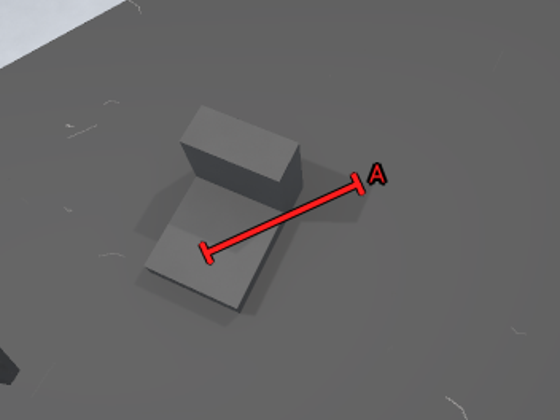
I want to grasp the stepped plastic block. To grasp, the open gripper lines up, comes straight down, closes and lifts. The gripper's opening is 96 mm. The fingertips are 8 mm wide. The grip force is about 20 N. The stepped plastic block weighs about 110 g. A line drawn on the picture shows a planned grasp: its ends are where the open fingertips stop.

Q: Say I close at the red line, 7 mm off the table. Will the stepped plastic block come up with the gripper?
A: No.
